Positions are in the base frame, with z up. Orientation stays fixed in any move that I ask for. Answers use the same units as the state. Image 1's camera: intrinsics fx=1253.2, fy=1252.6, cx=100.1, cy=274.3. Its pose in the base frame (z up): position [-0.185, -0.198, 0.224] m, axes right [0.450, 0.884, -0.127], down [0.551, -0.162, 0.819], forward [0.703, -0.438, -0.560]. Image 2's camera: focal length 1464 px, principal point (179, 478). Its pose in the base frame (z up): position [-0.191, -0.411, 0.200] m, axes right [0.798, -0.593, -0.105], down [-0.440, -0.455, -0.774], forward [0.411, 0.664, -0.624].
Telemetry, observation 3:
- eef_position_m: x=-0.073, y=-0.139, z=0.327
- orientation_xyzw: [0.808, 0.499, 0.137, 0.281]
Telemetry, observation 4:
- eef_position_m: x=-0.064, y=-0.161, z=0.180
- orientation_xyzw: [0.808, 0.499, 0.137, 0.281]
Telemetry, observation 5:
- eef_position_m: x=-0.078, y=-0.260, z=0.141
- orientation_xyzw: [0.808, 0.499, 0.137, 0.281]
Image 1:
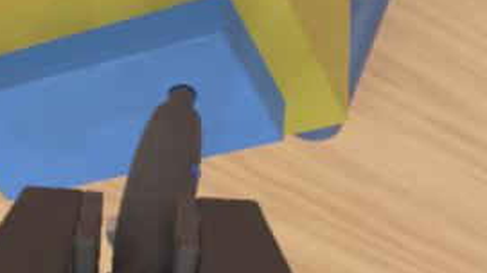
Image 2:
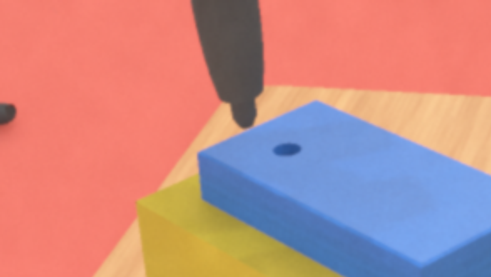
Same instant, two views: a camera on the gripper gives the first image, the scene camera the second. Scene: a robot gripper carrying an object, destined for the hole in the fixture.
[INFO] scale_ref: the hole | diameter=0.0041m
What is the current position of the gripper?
x=-0.078, y=-0.260, z=0.141
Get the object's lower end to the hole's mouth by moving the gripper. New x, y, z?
x=-0.073, y=-0.263, z=0.136
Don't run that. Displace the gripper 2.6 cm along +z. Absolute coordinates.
x=-0.078, y=-0.260, z=0.167
